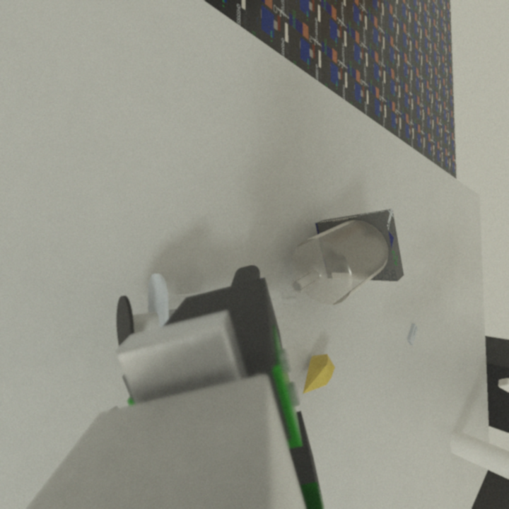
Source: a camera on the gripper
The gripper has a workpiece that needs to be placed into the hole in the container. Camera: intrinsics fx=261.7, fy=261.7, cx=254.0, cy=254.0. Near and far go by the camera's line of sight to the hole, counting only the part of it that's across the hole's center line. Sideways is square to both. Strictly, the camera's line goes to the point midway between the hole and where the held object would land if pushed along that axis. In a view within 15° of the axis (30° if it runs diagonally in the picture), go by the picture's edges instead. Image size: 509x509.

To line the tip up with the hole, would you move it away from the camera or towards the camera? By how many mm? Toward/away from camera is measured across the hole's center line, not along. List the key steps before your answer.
Tip at [294, 299], hole at [296, 286]
Gap along the axis ≈ 3.3 mm
Pushed straight in, it lands at [297, 297]
Its miss has a component of 5.2 px away from the camera
Scale that way ≈ 0.92 px/mm
Offset = 5.2 / 0.92 = 5.7 mm
Final answer: 5.7 mm towards

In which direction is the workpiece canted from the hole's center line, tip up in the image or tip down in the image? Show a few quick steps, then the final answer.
Tip at [294, 299]
50 mm back along its center line: [237, 308]
If it were straight, that would be at [242, 332]
The difference has a component of 23.2 px up in the image
At about 1.67 px/mm, that's 23.2 / 1.67 = 13.9 mm
Its rear end leans asin(13.9 / 50) = 16° that way, so its tip points down in the image
Final answer: Down
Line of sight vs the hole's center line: 48 deg
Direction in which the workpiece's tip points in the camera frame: [0.78, 0.00, 0.62]
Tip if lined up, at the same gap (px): [293, 288]
